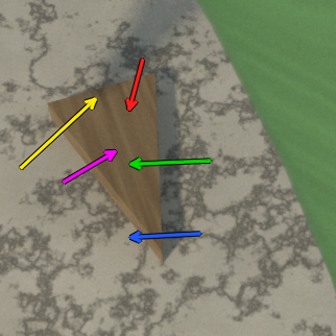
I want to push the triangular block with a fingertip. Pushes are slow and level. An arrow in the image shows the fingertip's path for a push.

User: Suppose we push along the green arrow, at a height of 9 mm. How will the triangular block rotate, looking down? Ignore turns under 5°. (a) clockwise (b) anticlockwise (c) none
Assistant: a

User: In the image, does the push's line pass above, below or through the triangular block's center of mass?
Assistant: Below it

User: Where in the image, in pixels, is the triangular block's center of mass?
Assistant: (121, 146)

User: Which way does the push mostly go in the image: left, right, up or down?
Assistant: left
